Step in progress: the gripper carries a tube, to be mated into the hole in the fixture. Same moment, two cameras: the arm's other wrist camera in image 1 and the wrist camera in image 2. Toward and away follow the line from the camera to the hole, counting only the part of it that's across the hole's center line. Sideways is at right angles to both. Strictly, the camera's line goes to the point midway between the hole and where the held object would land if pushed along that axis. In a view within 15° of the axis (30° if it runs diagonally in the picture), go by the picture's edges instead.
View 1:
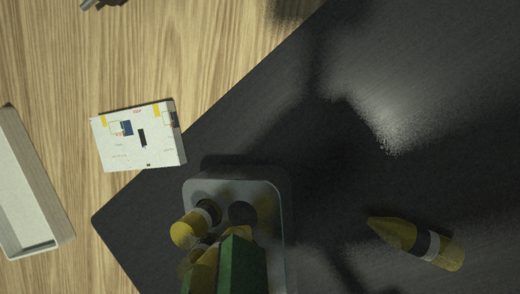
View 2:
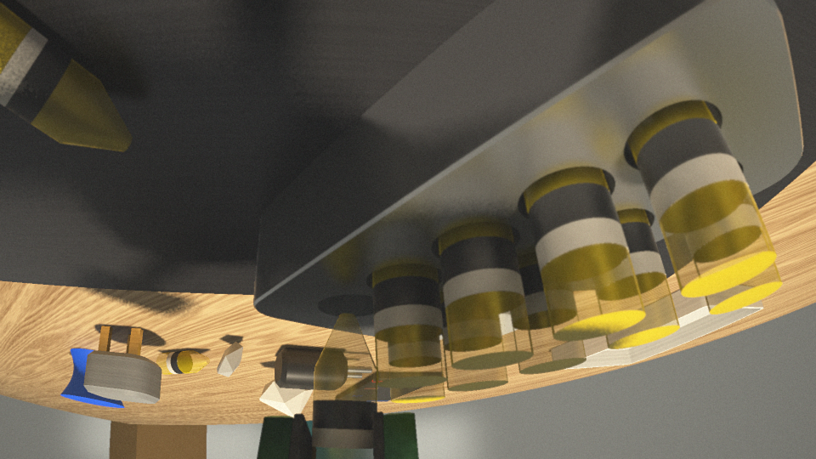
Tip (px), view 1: (247,228)
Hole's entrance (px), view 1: (242,215)
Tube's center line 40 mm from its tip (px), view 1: (210,275)
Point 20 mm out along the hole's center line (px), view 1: (226,235)
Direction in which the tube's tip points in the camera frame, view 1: [0.31, -0.13, 0.94]
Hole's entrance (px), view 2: (351,306)
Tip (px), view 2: (347,315)
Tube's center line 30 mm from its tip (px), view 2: (344,433)
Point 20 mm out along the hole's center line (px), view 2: (353,378)
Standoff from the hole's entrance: 0.0046 m
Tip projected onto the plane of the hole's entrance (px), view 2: (347,298)
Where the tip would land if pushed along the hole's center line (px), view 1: (250,224)
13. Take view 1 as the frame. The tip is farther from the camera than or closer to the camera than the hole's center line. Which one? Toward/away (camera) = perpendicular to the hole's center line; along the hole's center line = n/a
Farther
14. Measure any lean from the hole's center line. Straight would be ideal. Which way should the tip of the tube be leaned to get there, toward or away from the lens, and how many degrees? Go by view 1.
Toward the lens, 4°
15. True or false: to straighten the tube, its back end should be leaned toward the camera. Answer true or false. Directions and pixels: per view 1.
false
